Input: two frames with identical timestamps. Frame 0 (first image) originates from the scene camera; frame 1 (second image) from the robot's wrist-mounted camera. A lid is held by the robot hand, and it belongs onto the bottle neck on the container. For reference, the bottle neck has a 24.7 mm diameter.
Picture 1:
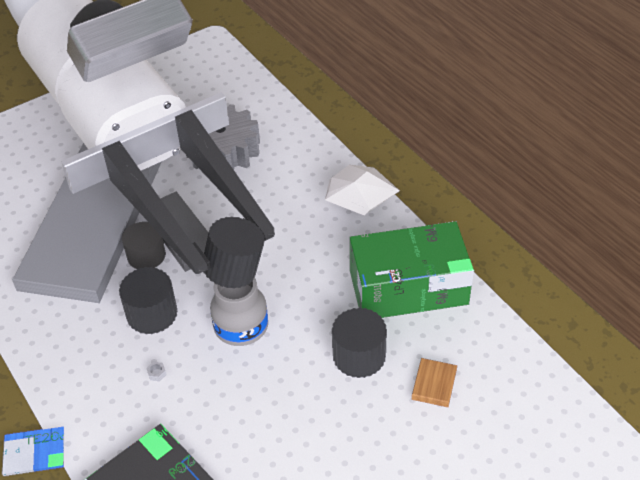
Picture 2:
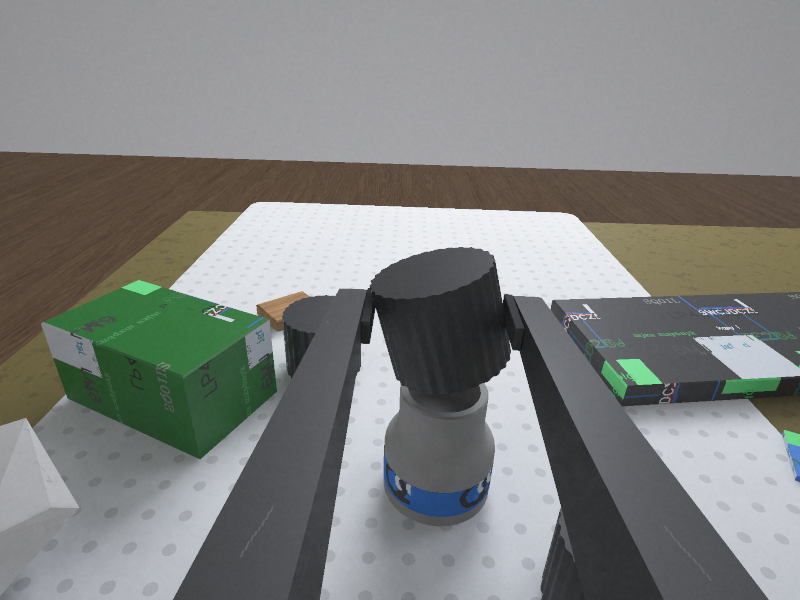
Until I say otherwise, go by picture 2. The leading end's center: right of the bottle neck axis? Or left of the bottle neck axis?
right
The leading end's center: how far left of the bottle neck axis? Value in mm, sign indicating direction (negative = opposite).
-1.2
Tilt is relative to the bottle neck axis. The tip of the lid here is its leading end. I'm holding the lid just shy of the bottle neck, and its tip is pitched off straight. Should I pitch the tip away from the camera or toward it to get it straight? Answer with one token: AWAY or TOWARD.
AWAY
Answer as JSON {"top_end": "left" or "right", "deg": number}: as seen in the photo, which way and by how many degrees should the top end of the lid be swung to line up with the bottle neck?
{"top_end": "right", "deg": 16}
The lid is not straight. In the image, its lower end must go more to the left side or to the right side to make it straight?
left
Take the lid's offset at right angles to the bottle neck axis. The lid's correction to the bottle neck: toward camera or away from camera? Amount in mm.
Away from camera, 3.3 mm.
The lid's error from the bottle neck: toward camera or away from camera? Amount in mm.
Toward camera, 3.3 mm.
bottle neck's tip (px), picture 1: (235, 285)
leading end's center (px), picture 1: (228, 268)
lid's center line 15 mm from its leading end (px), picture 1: (233, 249)
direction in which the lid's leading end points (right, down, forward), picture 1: [-0.23, 0.71, 0.66]
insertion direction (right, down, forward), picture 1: [0.03, 0.66, 0.75]
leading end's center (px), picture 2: (451, 359)
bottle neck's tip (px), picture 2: (444, 388)
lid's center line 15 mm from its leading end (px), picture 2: (439, 308)
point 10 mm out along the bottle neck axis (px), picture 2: (447, 358)
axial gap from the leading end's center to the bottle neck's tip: 12.2 mm
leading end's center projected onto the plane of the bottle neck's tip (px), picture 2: (447, 396)
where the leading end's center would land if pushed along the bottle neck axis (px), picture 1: (231, 282)
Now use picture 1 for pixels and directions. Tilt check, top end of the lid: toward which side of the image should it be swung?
Left
